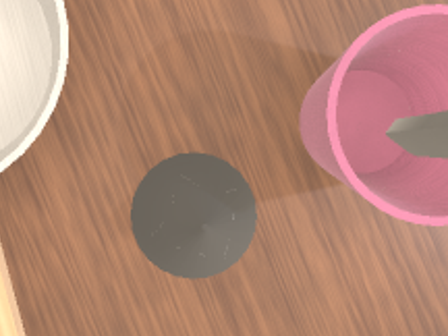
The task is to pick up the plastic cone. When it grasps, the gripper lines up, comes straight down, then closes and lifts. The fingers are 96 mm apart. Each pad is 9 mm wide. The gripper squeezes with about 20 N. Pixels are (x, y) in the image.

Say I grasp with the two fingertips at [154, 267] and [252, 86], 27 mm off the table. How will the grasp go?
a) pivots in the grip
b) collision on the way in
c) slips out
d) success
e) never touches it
c
